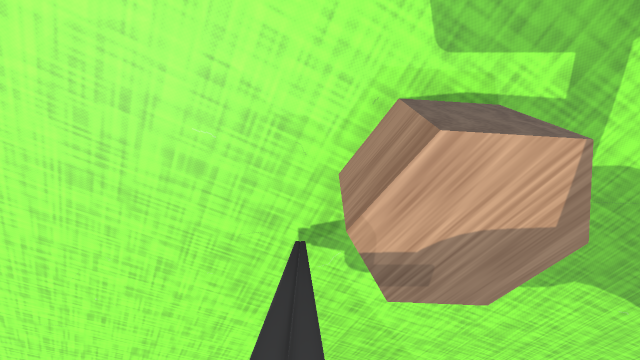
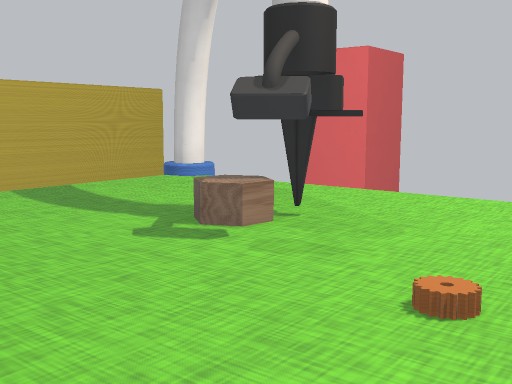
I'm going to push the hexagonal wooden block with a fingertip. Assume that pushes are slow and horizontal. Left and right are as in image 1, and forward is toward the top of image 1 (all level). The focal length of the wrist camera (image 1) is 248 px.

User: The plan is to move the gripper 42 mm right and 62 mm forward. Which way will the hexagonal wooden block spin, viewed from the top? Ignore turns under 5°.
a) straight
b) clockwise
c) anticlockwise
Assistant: b

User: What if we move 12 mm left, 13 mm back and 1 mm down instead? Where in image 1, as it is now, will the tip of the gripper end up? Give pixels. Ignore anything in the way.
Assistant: (278, 265)

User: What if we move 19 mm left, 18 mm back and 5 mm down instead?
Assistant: (269, 266)

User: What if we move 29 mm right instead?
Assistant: (359, 249)

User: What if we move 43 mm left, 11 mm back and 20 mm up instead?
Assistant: (202, 299)

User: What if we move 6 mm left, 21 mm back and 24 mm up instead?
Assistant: (285, 322)
